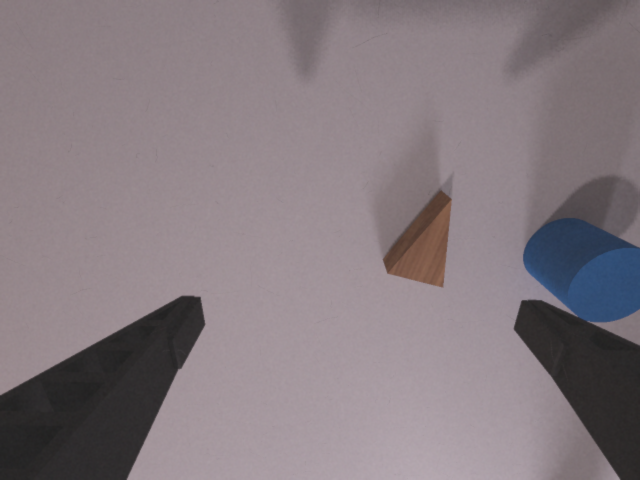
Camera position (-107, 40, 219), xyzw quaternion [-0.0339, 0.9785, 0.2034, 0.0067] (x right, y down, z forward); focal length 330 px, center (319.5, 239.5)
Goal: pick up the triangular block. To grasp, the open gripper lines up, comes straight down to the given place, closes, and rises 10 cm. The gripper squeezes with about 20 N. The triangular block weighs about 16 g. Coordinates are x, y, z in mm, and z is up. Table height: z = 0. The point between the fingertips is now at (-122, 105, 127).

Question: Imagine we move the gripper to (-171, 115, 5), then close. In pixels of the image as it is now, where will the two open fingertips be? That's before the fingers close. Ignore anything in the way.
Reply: (338, 221) and (491, 222)

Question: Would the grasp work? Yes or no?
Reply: Yes

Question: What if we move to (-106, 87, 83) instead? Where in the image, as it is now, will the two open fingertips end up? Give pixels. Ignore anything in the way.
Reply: (201, 213) and (440, 214)

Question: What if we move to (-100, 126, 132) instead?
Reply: (142, 364) and (443, 370)
